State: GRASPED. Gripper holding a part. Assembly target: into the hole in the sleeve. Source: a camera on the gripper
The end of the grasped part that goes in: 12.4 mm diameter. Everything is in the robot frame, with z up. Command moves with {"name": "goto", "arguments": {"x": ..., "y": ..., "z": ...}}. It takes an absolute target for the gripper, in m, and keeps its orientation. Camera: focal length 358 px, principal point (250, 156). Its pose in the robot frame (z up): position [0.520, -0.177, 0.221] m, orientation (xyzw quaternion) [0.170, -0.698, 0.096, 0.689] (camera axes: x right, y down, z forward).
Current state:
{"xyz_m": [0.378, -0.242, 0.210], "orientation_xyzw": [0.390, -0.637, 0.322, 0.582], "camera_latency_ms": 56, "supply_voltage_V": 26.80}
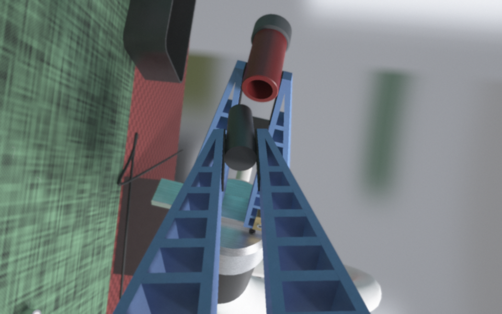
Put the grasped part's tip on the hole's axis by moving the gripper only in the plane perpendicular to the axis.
{"name": "goto", "arguments": {"x": 0.386, "y": -0.243, "z": 0.217}}
